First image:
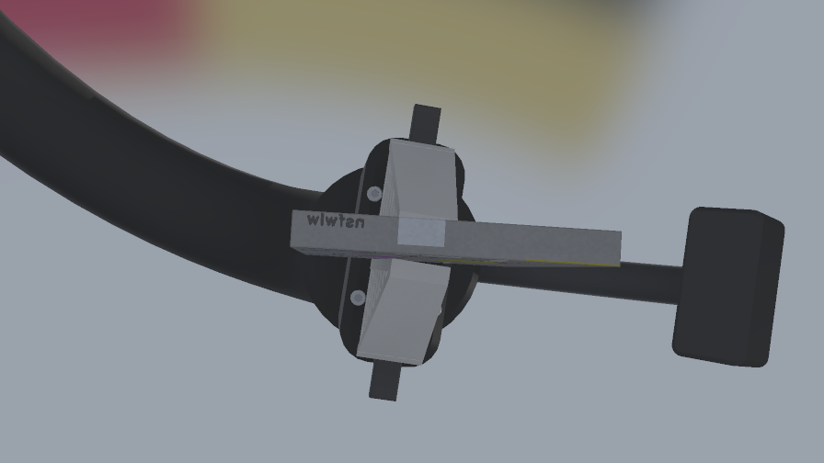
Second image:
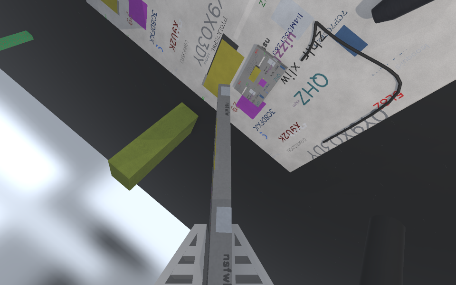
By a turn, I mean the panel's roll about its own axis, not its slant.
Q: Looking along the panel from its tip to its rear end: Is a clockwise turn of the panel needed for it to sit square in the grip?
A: yes

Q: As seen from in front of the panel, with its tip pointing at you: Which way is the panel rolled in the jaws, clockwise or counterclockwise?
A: counterclockwise

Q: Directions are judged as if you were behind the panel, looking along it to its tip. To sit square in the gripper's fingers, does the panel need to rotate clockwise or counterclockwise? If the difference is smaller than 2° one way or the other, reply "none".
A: counterclockwise

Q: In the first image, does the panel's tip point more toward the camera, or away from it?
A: toward

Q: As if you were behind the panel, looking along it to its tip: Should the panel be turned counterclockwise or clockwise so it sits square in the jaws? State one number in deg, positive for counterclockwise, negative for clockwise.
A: 5
